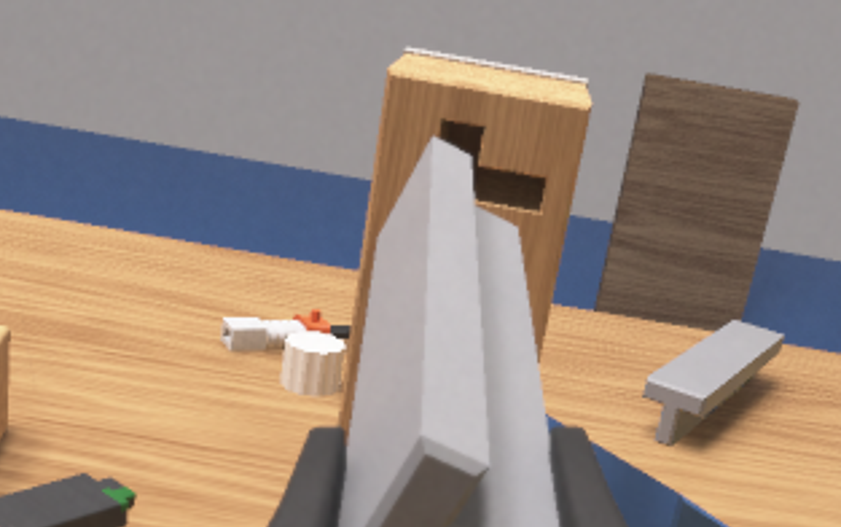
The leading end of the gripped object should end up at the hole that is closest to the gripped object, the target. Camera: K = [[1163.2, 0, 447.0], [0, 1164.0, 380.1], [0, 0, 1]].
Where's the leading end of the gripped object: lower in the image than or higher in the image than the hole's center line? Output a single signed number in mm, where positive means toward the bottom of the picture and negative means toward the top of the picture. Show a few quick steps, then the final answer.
Tip at (457, 212), hole at (488, 185)
Gap along the axis ≈ 24.4 mm
Pushed straight in, it lands at (464, 189)
Its miss has a component of 3.8 px toward the bottom of the picture
Scale that way ≈ 4.51 px/mm
Offset = 3.8 / 4.51 = 0.8 mm
So: 0.8
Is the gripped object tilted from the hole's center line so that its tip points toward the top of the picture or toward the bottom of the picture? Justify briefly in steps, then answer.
Tip at (457, 212)
50 mm back along its center line: (459, 318)
If it were straight, that would be at (437, 278)
The difference has a component of 40.7 px toward the bottom of the picture
At about 5.92 px/mm, that's 40.7 / 5.92 = 6.9 mm
Its rear end leans asin(6.9 / 50) = 8° that way, so its tip points toward the top of the picture
So: Up
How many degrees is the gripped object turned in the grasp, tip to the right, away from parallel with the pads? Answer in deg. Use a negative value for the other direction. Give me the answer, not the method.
0
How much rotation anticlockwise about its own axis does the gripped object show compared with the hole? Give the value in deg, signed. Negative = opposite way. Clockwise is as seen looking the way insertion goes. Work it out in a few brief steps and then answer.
Across its tip, its midline runs from (410, 188) to (504, 236)
Matched to the hole, that would run from (404, 204) to (510, 220)
So it's rolled about 19° clockwise
So: -19
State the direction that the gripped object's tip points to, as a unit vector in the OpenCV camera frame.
[0.00, -0.47, 0.88]
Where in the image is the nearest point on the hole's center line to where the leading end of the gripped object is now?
(483, 208)
